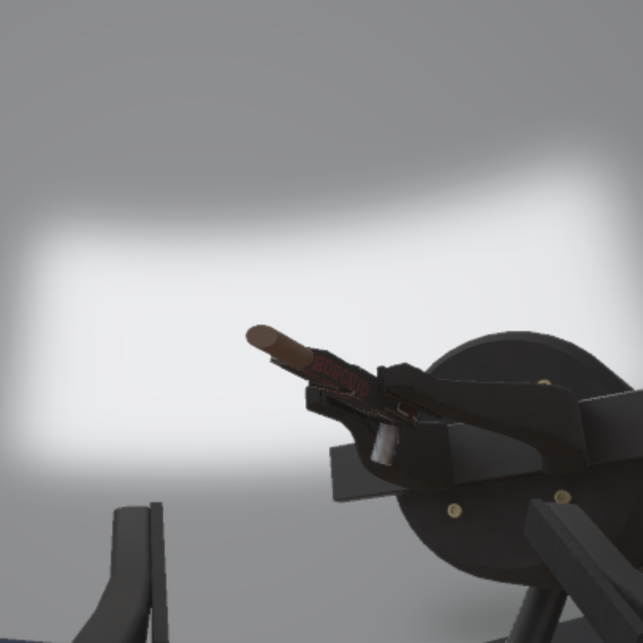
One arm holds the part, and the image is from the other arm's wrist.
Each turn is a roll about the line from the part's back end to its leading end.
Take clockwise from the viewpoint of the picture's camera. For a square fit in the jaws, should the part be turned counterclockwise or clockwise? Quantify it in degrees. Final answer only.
Counterclockwise, 21 deg
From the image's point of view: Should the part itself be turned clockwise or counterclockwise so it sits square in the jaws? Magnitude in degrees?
Counterclockwise, 21 deg
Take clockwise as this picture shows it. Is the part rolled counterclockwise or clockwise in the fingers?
Clockwise
